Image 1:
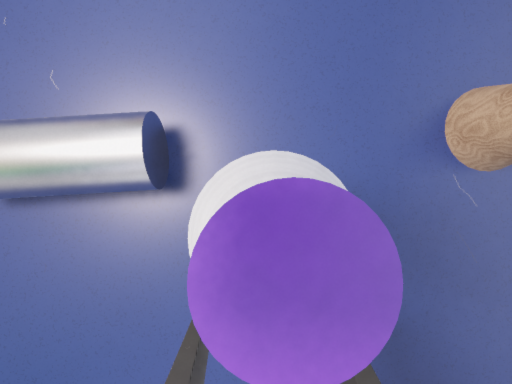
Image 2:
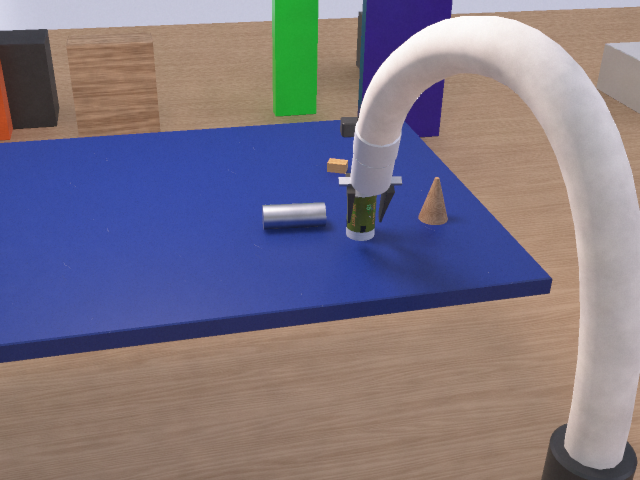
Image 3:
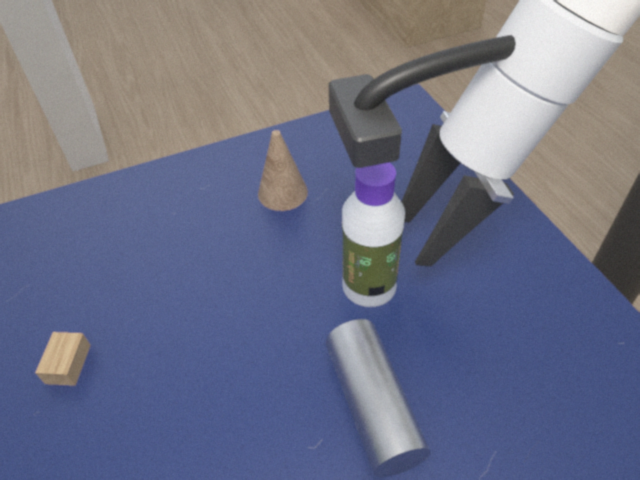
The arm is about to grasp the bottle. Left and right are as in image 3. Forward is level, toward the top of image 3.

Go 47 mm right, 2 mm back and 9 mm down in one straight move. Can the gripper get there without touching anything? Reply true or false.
true
